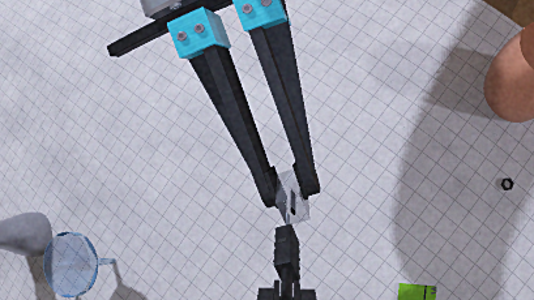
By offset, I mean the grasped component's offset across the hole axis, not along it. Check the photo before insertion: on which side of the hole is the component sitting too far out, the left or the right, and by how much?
The left, 2.1 mm
